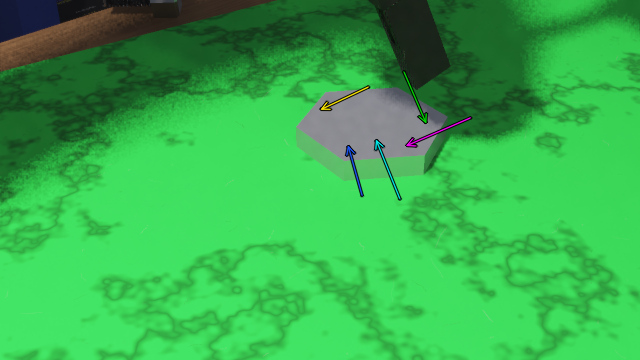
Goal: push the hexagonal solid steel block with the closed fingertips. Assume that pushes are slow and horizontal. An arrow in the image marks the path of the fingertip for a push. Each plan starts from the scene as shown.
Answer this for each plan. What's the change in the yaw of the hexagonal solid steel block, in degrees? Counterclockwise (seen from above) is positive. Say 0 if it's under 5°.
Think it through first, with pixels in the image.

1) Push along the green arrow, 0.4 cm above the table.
Center of mass: (372, 131)
Path: (403, 71) to (425, 122)
Looking along the push, its line passes 3.3 cm left of the center of mass.
Pushing on the left turns it clockwise.
Answer: -27

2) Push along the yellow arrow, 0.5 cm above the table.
Center of mass: (372, 131)
Path: (368, 86) to (321, 109)
Looking along the push, its line passes 4.0 cm right of the center of mass.
Pushing on the right turns it counterclockwise.
Answer: 18
